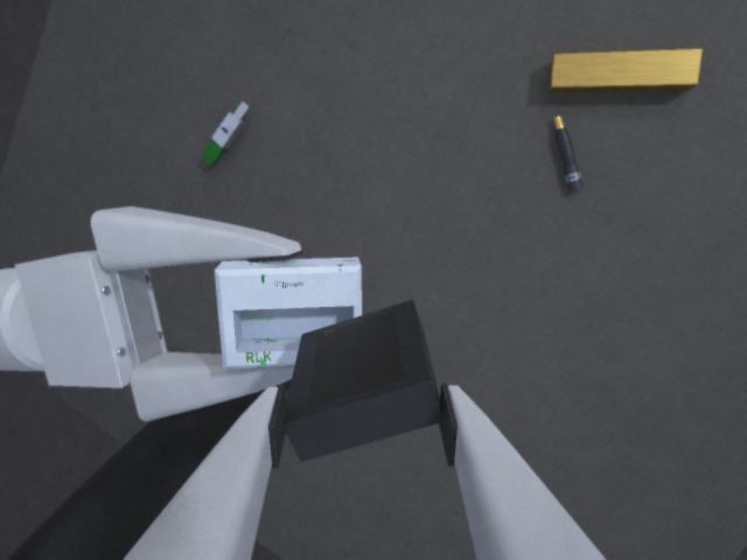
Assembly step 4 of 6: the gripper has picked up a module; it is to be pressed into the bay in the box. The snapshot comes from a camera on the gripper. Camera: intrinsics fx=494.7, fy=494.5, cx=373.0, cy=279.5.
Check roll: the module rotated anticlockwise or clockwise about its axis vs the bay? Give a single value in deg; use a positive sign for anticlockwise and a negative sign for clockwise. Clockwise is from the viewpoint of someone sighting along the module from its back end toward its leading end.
19
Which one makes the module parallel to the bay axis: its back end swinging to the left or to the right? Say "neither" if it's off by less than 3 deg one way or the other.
Right
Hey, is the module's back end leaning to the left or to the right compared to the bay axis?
Left
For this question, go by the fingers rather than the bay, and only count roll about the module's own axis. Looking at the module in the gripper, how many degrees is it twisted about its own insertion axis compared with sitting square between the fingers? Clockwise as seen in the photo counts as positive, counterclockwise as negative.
-19°
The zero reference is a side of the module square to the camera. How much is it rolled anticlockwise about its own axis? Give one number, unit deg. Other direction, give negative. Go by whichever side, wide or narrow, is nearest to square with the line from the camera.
19
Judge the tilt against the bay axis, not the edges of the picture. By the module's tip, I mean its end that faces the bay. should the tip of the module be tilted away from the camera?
yes
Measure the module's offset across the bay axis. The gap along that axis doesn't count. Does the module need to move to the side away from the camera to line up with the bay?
Yes
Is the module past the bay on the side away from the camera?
No
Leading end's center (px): [363, 333]
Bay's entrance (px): [295, 329]
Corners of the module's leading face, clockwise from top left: [301, 333], [413, 299], [424, 332], [316, 365]
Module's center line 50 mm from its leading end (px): [363, 406]
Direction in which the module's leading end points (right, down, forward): [-0.02, -0.39, 0.92]
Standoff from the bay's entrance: 12.0 mm
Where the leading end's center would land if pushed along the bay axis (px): [361, 323]
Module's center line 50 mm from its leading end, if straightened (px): [375, 385]
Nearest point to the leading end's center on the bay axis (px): [293, 338]
